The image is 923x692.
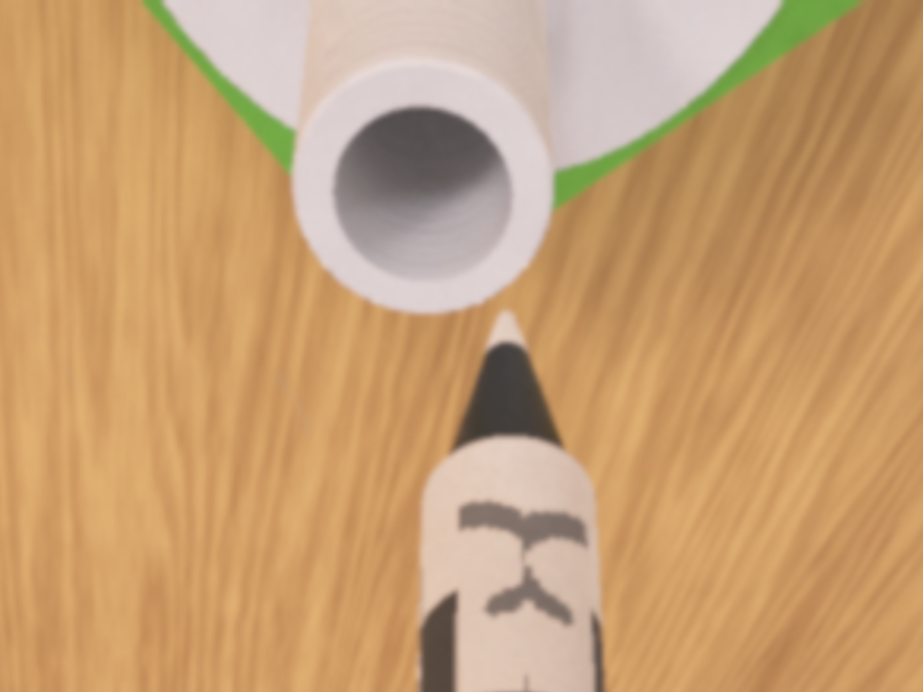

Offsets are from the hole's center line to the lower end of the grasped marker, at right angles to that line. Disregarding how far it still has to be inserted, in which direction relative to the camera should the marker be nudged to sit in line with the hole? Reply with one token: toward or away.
away
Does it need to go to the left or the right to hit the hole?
left
